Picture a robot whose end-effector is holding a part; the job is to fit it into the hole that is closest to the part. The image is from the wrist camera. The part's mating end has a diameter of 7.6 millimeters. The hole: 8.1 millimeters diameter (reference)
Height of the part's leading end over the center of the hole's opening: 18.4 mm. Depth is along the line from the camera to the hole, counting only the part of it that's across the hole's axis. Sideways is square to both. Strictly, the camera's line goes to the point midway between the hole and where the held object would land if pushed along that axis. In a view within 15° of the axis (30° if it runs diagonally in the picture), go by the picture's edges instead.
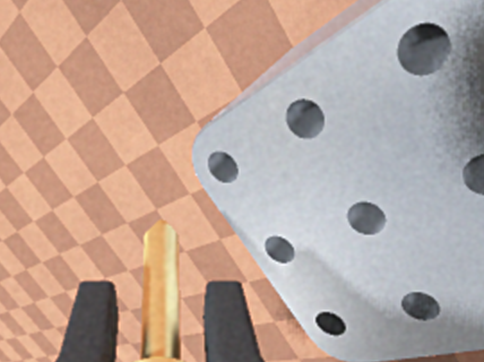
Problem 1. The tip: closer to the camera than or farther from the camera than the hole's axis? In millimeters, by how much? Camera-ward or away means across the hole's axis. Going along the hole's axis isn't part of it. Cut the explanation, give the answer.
Farther, 8 mm

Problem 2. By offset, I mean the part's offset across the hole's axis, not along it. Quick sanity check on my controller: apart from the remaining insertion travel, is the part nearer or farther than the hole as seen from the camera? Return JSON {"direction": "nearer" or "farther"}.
{"direction": "farther"}

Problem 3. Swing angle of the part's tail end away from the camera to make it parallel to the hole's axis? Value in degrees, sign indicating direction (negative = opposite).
17.9

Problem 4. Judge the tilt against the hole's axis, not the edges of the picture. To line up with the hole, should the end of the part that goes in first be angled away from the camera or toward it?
toward

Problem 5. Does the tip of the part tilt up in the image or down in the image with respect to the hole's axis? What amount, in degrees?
Up, 28.7 degrees

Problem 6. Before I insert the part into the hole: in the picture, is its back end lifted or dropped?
Dropped

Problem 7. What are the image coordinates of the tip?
[161, 224]

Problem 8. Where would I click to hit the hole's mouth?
[222, 167]

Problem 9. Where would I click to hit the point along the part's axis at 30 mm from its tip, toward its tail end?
[160, 331]

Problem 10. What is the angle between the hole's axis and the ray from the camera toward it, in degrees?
42.5 degrees

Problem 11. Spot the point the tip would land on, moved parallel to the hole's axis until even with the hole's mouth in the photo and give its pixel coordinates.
[203, 182]

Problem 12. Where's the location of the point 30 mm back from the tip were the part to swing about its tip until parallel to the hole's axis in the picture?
[76, 308]

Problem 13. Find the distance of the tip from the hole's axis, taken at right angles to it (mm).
8 mm
